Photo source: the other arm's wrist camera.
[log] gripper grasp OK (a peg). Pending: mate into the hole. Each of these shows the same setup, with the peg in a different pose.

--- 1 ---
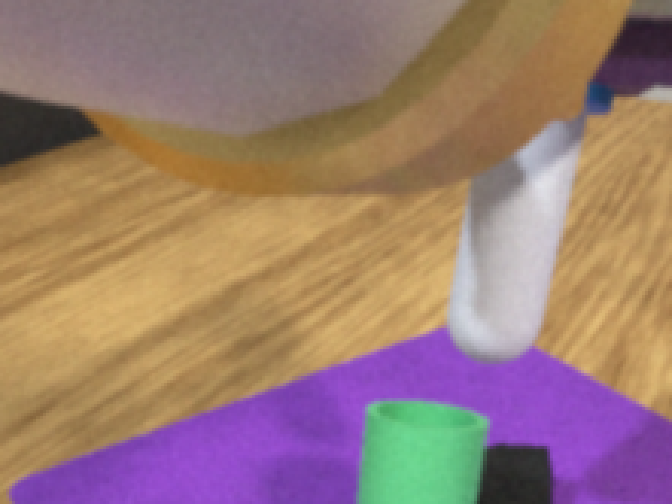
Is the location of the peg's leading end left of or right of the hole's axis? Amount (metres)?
Right, 0.015 m
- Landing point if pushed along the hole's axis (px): (476,420)

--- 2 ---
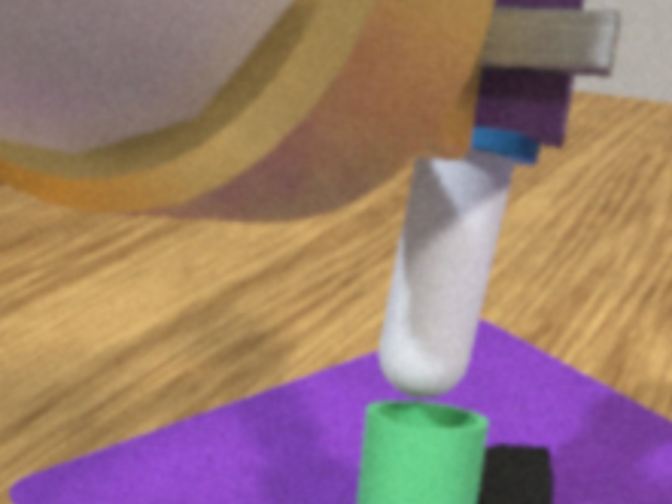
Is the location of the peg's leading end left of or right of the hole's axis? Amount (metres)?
Left, 0.004 m
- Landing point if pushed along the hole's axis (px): (413,409)

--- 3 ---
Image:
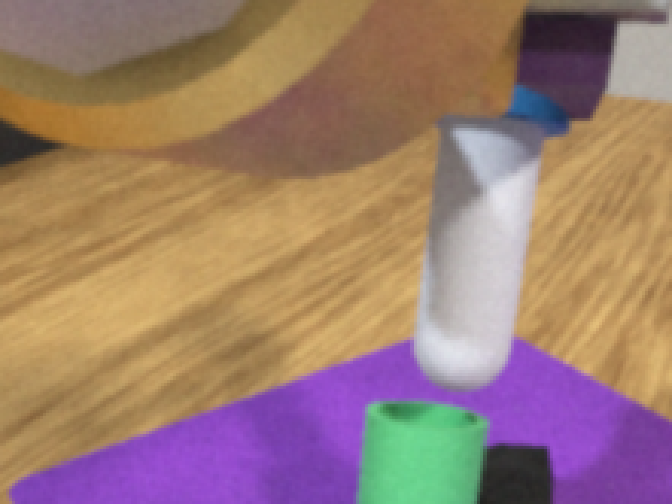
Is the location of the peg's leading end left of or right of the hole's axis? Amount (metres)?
Right, 0.007 m
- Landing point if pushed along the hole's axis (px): (450,424)

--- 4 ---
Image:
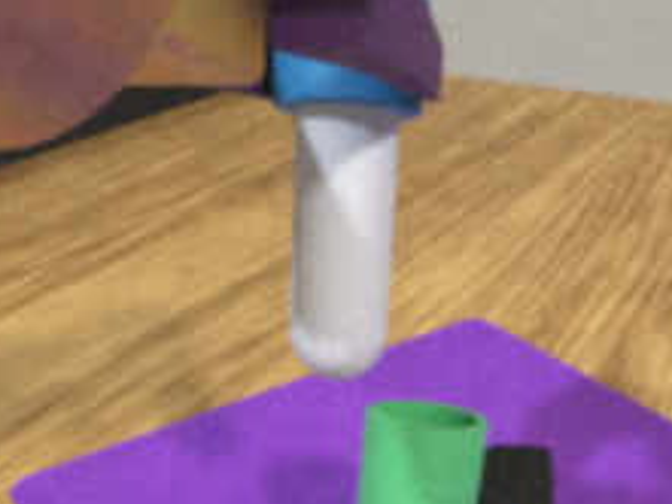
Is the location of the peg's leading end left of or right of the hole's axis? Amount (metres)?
Left, 0.028 m
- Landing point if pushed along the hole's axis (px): (333,411)

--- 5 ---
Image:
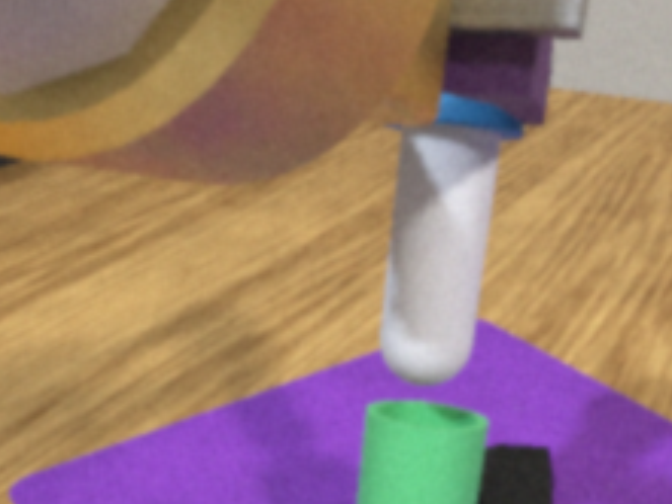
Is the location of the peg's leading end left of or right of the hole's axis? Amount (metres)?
Left, 0.003 m
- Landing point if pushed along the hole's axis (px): (417,412)
